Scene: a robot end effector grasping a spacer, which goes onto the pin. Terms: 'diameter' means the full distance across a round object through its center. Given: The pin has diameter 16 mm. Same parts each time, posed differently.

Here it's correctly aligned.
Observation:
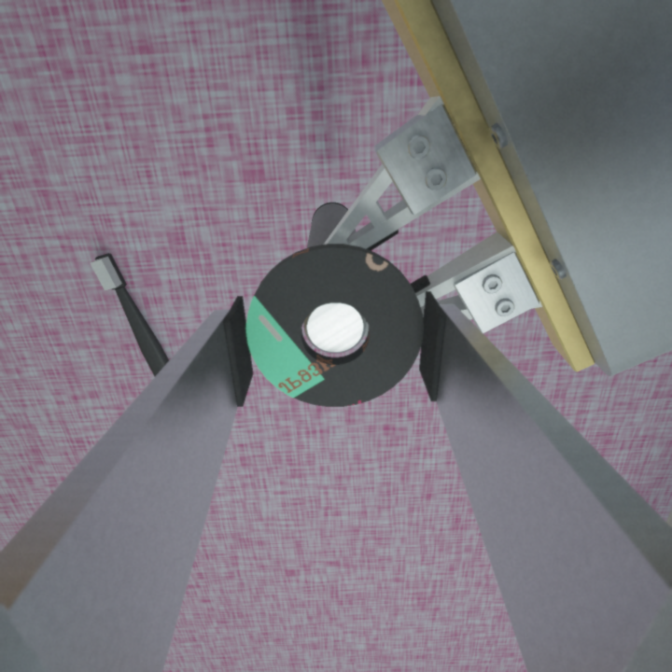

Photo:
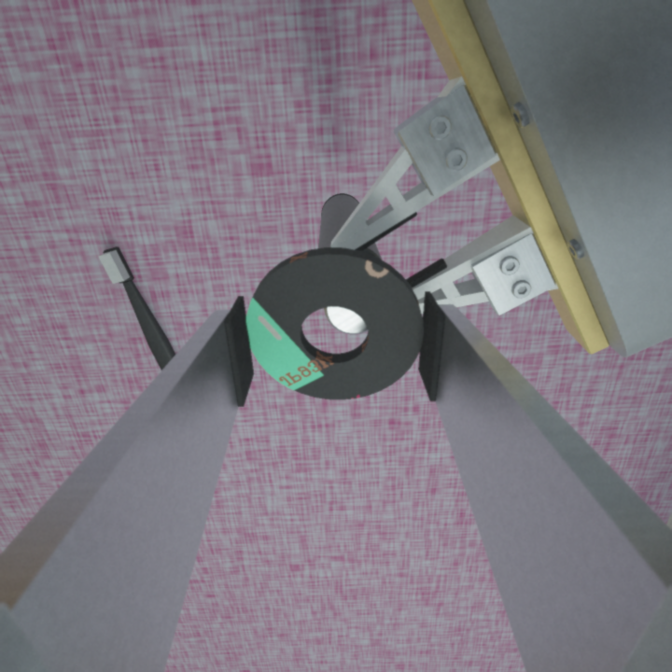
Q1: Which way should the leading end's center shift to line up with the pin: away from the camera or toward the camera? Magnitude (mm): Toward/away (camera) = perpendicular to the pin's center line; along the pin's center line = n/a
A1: toward, 3 mm
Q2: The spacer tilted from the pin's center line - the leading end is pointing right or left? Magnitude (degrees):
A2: right, 4.2°
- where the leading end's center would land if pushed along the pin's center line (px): (335, 321)

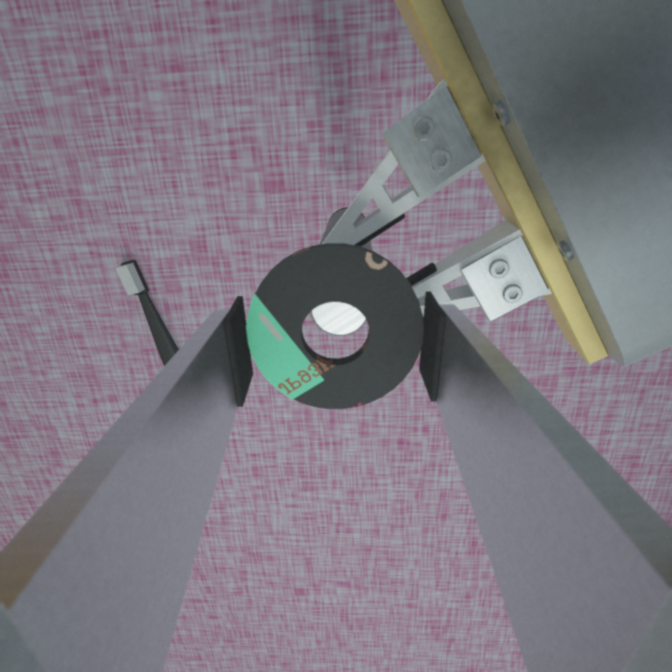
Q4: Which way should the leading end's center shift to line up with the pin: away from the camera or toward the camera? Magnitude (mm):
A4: toward, 4 mm
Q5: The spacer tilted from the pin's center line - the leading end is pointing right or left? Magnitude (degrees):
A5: left, 2.2°
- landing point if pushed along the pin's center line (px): (335, 324)

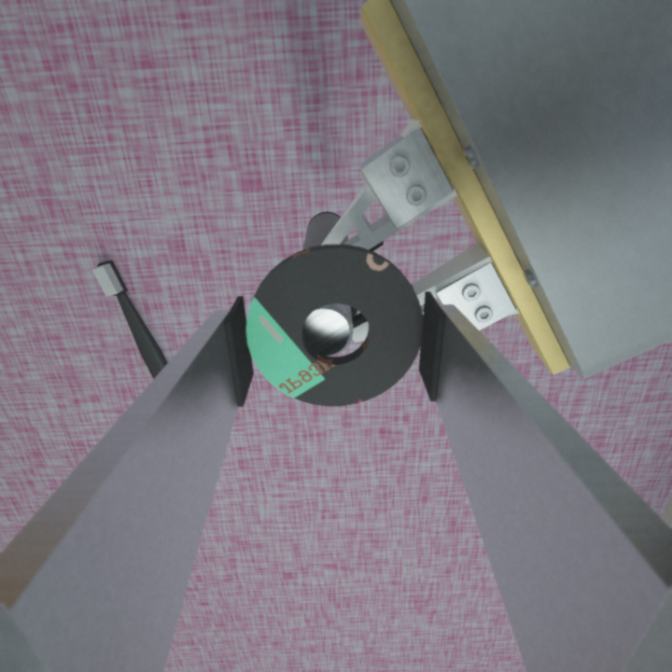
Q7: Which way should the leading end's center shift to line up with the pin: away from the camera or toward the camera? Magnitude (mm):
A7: away, 4 mm
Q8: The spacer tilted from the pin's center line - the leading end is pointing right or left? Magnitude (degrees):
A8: left, 2.0°
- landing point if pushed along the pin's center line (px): (335, 318)

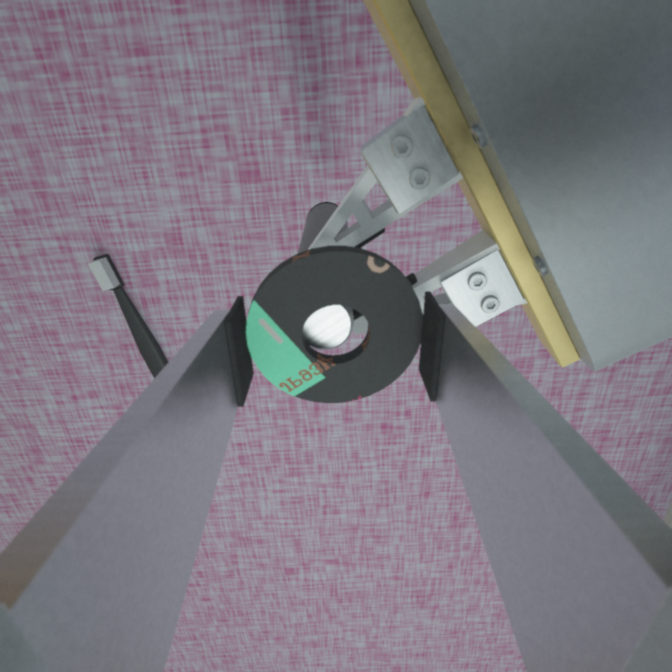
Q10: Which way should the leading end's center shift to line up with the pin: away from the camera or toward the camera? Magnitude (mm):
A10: 0 mm
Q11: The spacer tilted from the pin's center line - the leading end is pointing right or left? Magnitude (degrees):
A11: left, 3.7°
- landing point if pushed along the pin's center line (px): (334, 323)

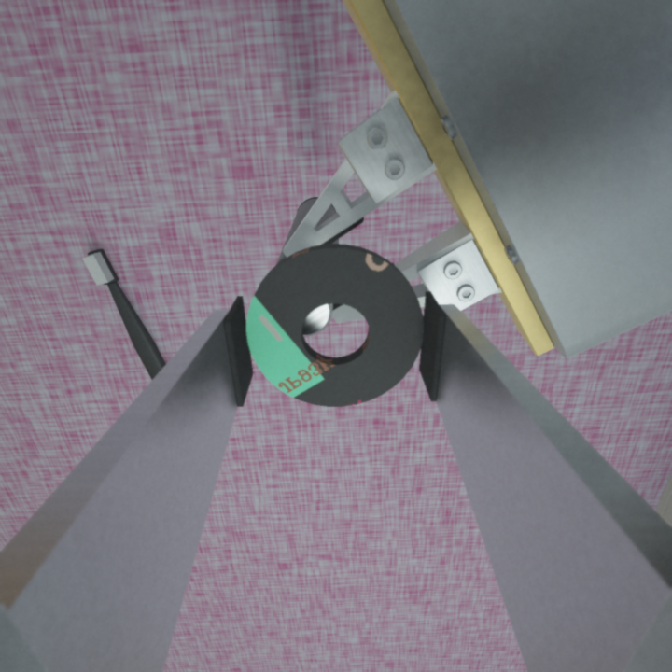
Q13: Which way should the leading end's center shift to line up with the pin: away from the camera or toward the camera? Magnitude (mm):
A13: toward, 1 mm
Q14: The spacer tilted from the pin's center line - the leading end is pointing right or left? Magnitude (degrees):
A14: right, 0.4°
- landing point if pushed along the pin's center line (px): (335, 316)

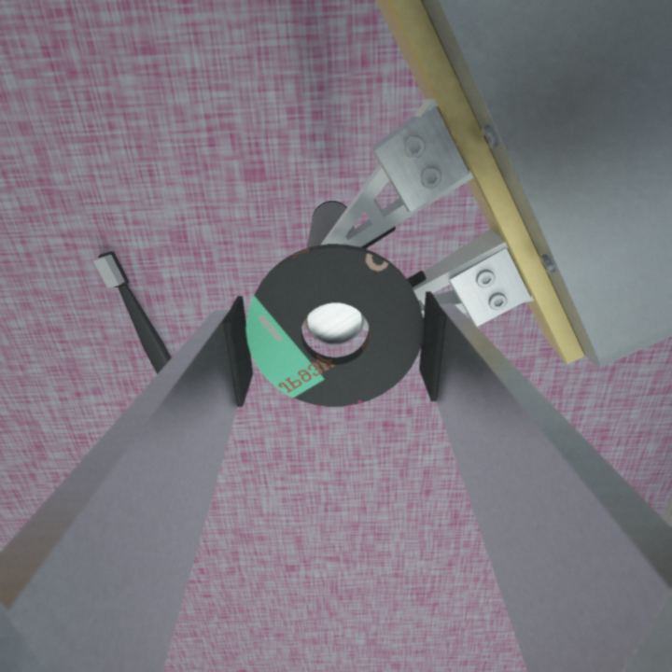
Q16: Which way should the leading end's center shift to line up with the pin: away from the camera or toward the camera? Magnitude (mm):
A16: 0 mm
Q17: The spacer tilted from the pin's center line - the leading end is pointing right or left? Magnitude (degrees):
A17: 0.0°
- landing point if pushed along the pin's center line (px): (335, 320)

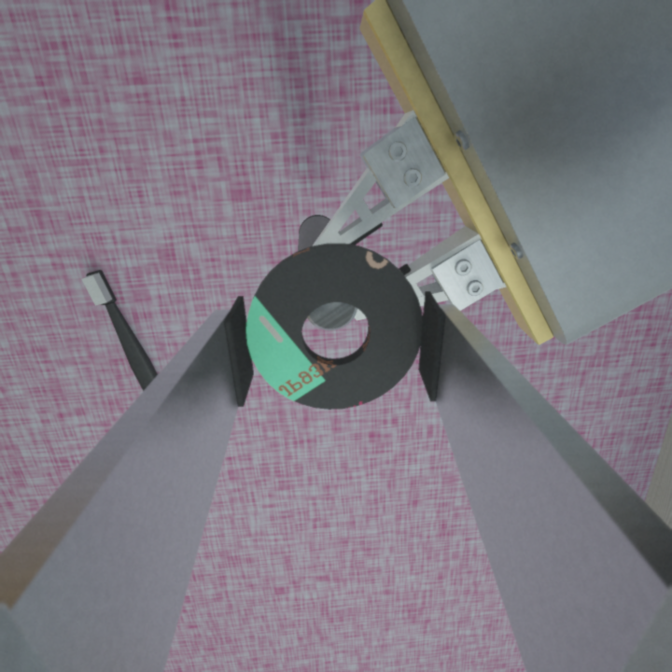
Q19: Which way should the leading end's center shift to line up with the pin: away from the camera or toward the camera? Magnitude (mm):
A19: 0 mm
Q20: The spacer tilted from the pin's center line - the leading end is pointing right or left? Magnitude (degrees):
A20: 0.0°
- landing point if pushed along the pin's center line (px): (331, 306)
